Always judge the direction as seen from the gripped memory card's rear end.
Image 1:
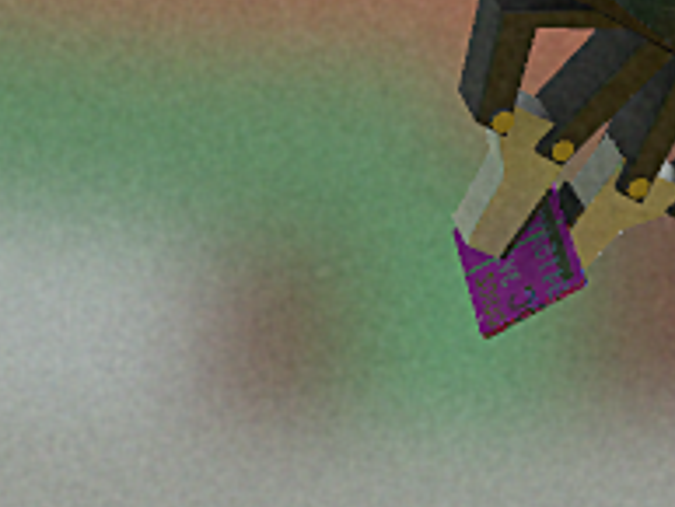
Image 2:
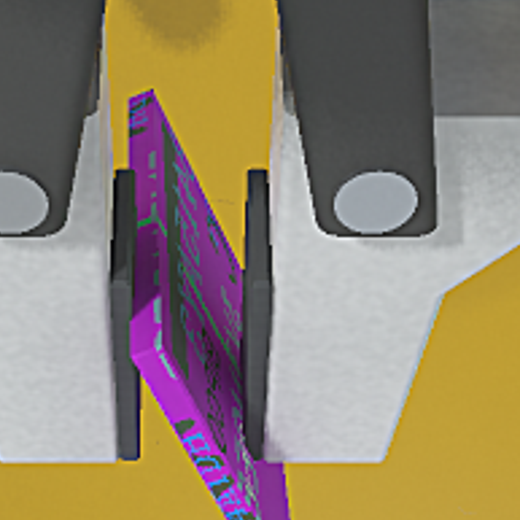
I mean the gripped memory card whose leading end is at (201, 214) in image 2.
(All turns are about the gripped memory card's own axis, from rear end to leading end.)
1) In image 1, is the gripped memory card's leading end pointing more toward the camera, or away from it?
Toward
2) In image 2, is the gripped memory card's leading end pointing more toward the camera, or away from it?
Away
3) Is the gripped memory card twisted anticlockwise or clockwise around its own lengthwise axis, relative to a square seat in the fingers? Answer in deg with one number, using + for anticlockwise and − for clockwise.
23
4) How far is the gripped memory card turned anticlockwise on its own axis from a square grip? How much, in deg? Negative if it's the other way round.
23
